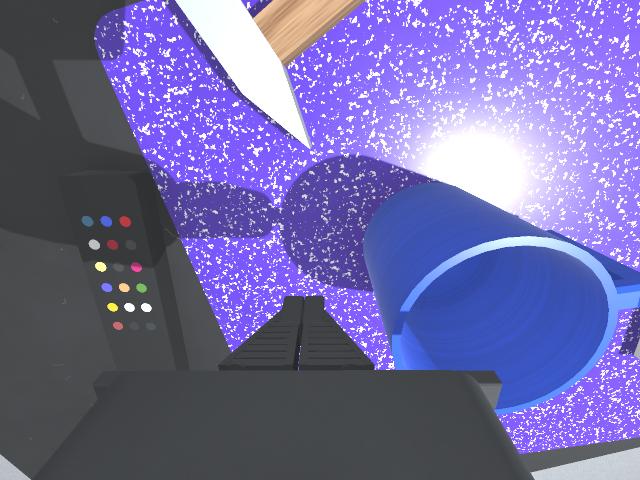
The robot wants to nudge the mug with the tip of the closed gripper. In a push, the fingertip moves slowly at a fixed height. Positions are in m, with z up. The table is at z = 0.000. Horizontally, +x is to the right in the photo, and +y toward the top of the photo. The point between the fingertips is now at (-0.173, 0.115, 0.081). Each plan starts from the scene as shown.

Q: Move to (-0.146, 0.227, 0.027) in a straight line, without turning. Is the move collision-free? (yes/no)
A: yes

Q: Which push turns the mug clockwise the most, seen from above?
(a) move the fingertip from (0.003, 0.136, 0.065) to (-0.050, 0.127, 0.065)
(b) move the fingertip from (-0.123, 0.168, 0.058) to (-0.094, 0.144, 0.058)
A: (b)
